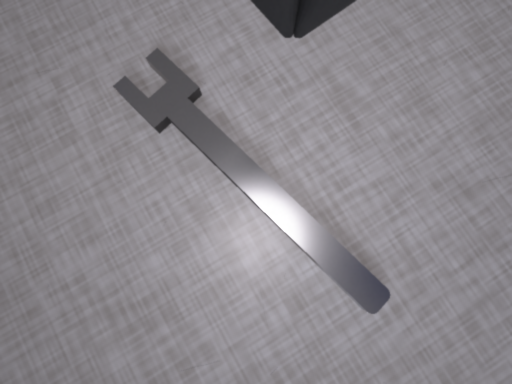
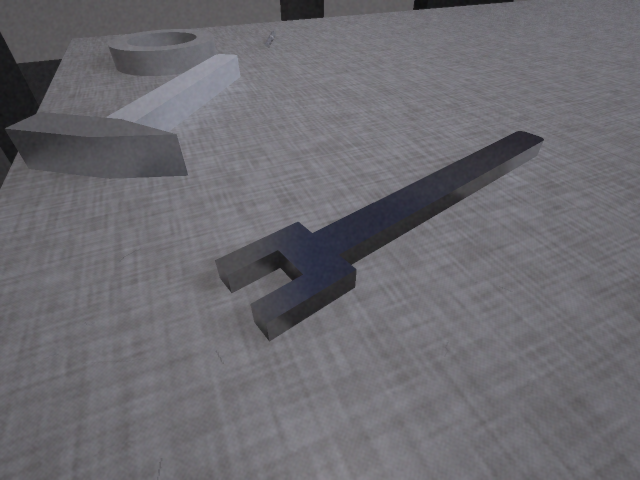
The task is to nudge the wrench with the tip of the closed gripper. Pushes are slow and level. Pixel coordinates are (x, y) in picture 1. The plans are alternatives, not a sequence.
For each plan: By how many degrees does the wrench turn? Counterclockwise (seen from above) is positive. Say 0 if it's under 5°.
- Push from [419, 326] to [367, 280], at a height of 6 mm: 0
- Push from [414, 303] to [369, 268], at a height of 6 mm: 0
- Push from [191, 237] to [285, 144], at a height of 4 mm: 27
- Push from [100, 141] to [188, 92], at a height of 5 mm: -18
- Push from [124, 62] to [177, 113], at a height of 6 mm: 0
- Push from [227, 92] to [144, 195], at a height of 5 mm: 34
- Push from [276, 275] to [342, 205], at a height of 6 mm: 21
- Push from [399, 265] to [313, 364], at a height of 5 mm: -23
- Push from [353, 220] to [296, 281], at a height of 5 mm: -18
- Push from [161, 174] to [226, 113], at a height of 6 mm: -18
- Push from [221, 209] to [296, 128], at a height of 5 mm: 33
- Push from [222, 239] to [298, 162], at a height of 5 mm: 26
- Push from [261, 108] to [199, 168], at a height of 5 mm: 17
